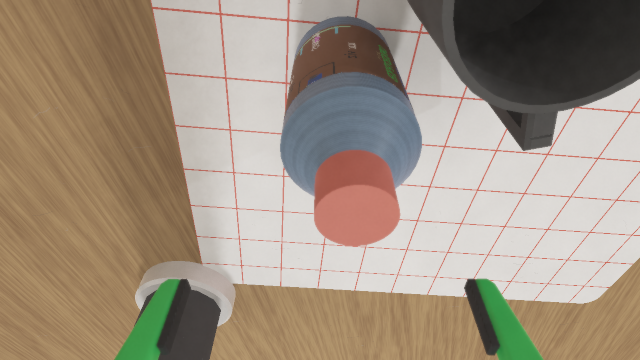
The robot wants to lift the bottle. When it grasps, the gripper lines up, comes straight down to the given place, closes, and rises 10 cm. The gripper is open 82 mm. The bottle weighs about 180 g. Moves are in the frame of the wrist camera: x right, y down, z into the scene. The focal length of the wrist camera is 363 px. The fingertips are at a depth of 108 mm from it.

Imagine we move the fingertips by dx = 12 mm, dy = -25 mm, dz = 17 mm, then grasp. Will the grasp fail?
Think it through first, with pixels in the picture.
Open fingertips: (240, 196) and (479, 195)
Their height above the table: 113 mm
Way in: clear.
The fingers overlap it by 10 mm from their tips.
Width at the pads: 27 mm
Once gripped, the pads press on it head-on.
Weight: about 180 g
Center of mass: (346, 110), 1 mm horizontally from the middle of where it's gripped
The pads can hold that.
Answer: No
